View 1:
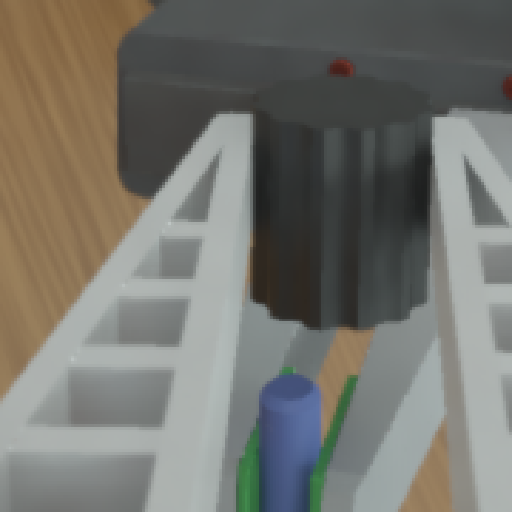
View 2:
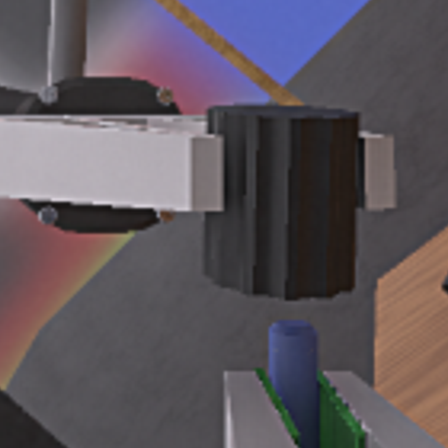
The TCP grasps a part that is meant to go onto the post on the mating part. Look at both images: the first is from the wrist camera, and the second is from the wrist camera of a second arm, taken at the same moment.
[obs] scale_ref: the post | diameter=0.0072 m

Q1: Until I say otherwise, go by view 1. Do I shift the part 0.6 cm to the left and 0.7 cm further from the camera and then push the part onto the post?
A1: No. That move goes the wrong way. Tilt the part's back end 7° nearer to the camera, pivoting on its leading end. Move the part 0.6 cm to the left and 0.7 cm nearer to the camera. Then guide it straight on.
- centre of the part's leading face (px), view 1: (339, 290)
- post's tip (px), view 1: (290, 387)
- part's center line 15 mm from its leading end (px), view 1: (341, 170)
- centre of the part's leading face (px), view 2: (278, 277)
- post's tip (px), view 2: (293, 323)
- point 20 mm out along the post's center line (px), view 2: (290, 188)
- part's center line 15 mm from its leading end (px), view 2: (281, 171)
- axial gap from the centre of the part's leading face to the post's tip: 0.8 cm
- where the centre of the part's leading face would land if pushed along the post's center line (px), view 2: (279, 336)
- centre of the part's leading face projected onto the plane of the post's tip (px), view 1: (338, 350)
